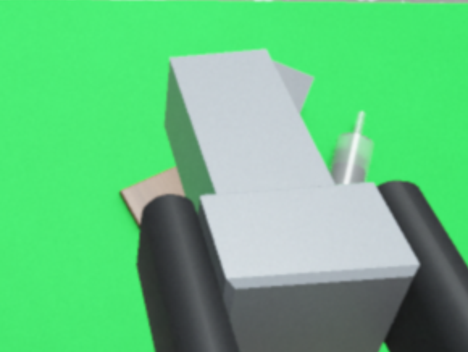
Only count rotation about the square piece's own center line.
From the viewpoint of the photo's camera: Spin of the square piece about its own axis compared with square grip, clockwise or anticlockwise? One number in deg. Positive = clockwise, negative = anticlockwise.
-2

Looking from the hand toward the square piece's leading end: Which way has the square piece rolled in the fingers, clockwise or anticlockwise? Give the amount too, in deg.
anticlockwise, 2°
